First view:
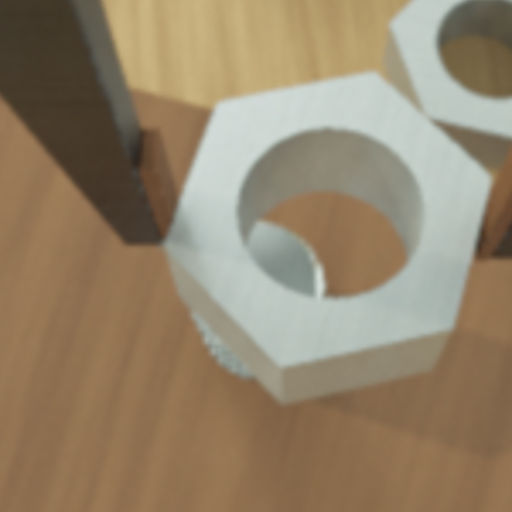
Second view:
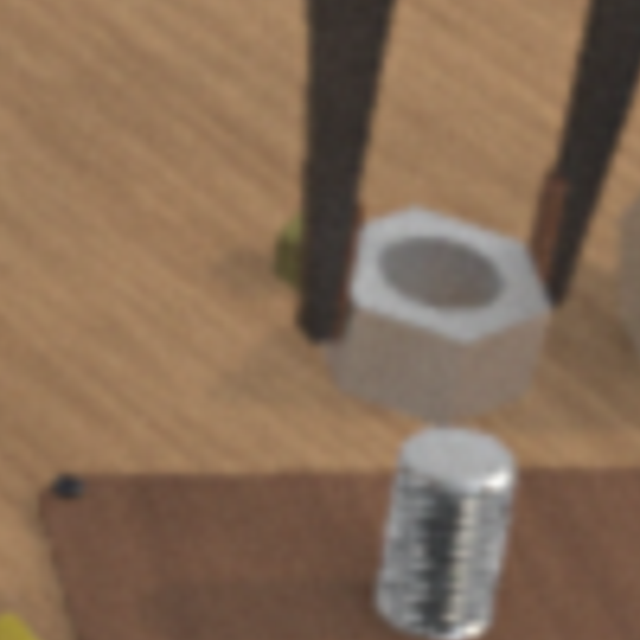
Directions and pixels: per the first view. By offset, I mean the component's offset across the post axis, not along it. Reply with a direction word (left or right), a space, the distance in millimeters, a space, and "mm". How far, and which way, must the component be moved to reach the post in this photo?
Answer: left 9.5 mm
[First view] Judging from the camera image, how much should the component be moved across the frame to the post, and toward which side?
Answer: 9.5 mm toward the left
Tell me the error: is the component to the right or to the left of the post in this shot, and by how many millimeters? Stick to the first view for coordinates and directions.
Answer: To the right, 9.5 millimeters
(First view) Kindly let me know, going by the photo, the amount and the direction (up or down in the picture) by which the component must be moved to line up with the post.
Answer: Up, 1.7 mm
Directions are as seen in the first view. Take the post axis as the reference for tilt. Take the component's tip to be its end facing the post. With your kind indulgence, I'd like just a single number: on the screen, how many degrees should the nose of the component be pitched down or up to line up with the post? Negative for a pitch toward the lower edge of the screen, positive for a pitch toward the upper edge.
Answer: +8°
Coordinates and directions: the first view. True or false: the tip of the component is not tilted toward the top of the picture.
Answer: True
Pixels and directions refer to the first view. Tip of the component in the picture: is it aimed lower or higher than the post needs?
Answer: lower
